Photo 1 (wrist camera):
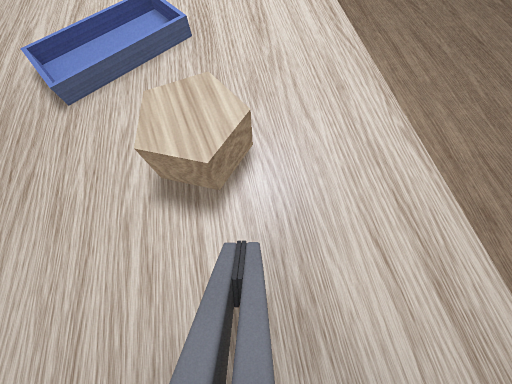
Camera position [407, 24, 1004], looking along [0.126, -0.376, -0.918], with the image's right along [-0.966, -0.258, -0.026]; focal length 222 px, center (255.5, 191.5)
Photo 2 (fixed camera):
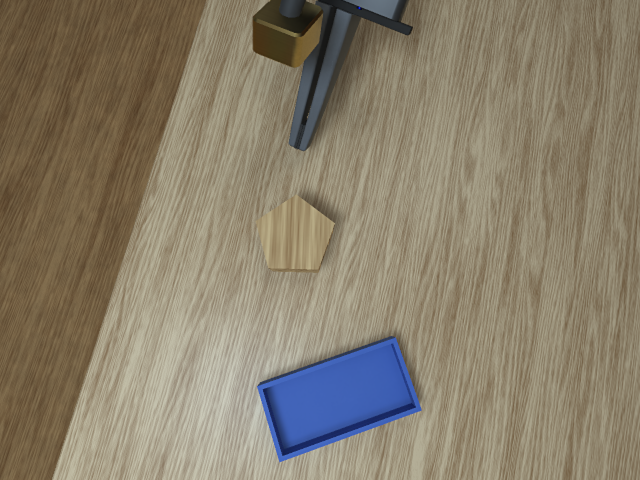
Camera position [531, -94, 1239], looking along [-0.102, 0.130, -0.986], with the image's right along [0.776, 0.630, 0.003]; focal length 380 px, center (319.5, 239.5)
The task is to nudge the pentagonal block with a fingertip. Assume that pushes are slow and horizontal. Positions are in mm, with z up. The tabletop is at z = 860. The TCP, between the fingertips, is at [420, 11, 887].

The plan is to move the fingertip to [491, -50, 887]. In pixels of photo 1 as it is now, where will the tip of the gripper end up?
[165, 132]

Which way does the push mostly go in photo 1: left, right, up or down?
up

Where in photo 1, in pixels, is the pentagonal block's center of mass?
[197, 133]

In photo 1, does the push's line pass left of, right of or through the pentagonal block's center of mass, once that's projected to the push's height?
Left of it

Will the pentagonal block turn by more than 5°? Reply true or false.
true

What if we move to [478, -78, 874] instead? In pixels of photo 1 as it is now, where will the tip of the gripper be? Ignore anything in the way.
[203, 118]

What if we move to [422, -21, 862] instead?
[256, 211]

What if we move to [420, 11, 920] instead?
[235, 241]

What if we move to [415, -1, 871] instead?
[259, 239]

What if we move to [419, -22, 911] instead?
[261, 176]

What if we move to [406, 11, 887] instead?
[269, 261]
